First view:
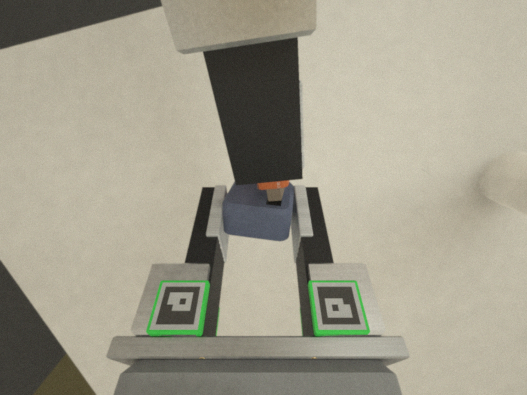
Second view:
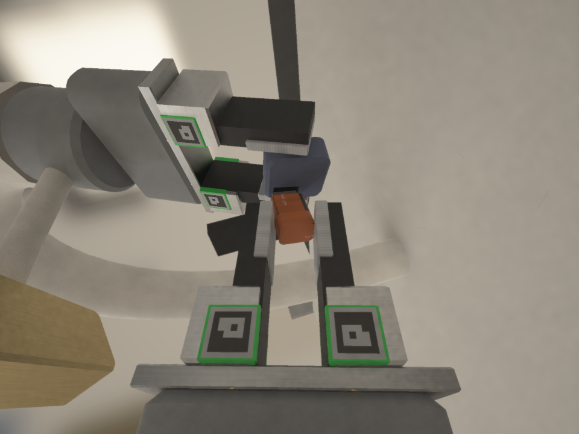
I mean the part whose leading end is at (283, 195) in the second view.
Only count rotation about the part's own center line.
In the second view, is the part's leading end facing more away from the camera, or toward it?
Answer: away

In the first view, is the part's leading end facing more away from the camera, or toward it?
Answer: away
